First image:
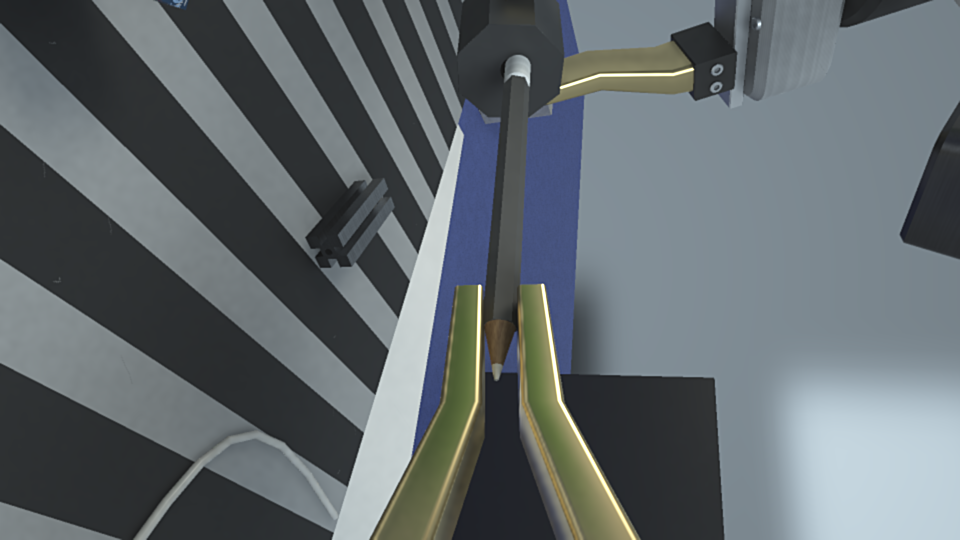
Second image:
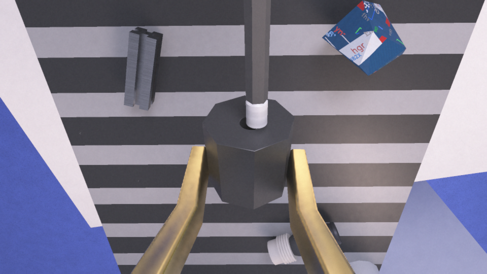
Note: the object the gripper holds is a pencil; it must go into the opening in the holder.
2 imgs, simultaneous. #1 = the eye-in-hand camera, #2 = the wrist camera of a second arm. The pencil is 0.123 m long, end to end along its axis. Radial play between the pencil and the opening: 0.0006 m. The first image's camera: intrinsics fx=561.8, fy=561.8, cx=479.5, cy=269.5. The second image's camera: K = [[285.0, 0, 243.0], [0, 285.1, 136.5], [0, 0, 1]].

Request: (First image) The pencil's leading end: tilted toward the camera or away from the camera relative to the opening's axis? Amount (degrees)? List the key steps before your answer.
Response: Leading end at [518, 64]
50 mm back along its center line: [511, 160]
If it were straight, that would be at [519, 158]
The difference has a component of 2.7 px away from the camera
At about 2.55 px/mm, that's 2.7 / 2.55 = 1.1 mm
Its rear end leans asin(1.1 / 50) = 1° that way, so its leading end points toward the camera
Final answer: toward, 1°
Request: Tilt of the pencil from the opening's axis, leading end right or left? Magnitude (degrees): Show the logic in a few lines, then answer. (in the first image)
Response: Leading end at [518, 64]
50 mm back along its center line: [511, 160]
If it were straight, that would be at [519, 158]
The difference has a component of 7.8 px left
At about 3.31 px/mm, that's 7.8 / 3.31 = 2.4 mm
Its rear end leans asin(2.4 / 50) = 3° that way, so its leading end points right
Final answer: right, 3°
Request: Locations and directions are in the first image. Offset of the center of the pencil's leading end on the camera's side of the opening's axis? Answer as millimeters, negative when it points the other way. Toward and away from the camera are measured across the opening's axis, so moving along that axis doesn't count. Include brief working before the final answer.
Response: The first image: leading end at [518, 64], opening at [514, 70]
The second image: leading end at [256, 124], opening at [251, 122]
Let g be the gap along the axis, d the offset away from the first image's camera, and s the offset to the right in the first image
s ≈ 1.4 mm
In the first image it looks -2.0 mm out along the axis: 0.54 g + 0.84 d = -2.0
In the second image it looks -0.9 mm out along the axis: 0.8 g + 0.13 d - 0.59 s = -0.9
Solving: g = 0.3 mm, d = -2.6 mm
Final answer: 2.6
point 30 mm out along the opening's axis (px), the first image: [514, 123]
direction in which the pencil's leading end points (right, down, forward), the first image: [0.08, -0.80, 0.59]
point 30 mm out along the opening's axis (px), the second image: [251, 56]
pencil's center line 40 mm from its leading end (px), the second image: [257, 28]
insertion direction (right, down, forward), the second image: [0.01, 0.77, 0.64]
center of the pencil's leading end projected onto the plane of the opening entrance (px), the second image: [256, 125]
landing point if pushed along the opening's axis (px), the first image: [518, 64]
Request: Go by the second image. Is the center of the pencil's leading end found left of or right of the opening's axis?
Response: right
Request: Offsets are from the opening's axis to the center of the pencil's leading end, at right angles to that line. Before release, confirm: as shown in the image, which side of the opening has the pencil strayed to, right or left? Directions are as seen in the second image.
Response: Right
